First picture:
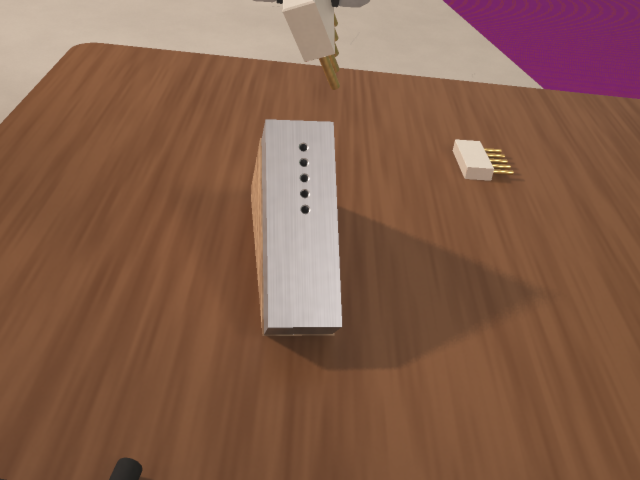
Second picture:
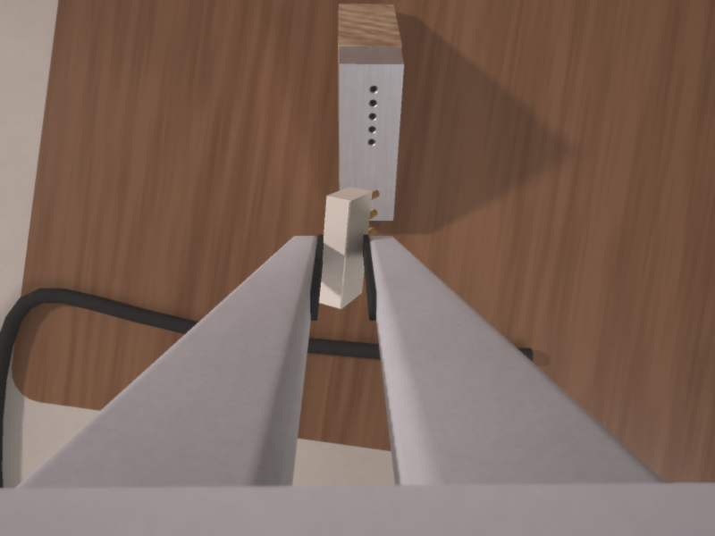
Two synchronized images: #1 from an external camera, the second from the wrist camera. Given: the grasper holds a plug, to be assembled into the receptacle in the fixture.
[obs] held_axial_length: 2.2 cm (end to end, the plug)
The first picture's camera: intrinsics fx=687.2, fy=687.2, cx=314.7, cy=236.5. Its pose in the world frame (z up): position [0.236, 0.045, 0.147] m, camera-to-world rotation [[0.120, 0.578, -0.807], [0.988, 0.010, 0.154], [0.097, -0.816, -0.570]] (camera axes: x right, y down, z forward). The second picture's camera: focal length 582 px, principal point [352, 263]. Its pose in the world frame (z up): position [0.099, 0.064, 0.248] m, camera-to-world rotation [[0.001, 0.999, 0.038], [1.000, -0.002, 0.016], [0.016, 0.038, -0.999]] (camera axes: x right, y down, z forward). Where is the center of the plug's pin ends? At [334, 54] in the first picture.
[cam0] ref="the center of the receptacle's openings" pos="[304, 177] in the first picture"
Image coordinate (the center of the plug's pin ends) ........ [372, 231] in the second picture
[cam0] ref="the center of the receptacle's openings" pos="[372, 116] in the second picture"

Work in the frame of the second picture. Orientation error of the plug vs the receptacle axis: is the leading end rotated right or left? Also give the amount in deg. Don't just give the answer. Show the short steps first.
Leading end at [372, 231]
20 mm back along its center line: [338, 251]
If it were straight, that would be at [375, 283]
The difference has a component of 34.4 px left
At about 4.26 px/mm, that's 34.4 / 4.26 = 8.1 mm
Its tail end leans asin(8.1 / 20) = 24° that way, so its leading end points right
So: Right, 24 deg
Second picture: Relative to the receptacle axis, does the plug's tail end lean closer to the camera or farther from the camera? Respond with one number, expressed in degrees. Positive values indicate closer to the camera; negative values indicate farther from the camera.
25
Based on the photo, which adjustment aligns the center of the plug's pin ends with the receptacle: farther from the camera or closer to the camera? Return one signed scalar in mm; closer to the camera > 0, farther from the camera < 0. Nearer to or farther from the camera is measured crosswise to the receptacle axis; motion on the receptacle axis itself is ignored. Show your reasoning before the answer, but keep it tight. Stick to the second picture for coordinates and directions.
The second picture: leading end at [372, 231], receptacle at [372, 116]
The first picture: leading end at [334, 54], receptacle at [304, 177]
Let g be the gap along the axis, d the offset away from the second picture's camera, and s the offset to the right in the second picture
s ≈ -2.7 mm
In the second picture it looks 29.0 mm out along the axis: 0.46 g + 0.89 d + 0.01 s = 29.0
In the first picture it looks 26.7 mm out along the axis: 0.37 g - 0.83 d + 0.42 s = 26.7
Solving: g = 68.7 mm, d = -2.9 mm
So: -2.9
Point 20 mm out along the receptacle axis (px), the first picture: [314, 152]
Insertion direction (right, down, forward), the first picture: [-0.15, 0.27, 0.95]
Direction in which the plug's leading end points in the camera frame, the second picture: [0.42, -0.28, 0.86]
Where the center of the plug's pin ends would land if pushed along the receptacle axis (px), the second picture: [364, 110]
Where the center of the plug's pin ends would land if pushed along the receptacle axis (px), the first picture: [294, 170]
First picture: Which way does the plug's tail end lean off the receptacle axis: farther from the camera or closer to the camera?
Farther
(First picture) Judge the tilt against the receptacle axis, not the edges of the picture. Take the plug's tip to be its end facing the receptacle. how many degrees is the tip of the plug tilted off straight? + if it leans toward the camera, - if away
+12°
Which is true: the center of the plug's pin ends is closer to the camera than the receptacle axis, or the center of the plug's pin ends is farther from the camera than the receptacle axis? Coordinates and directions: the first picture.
Farther
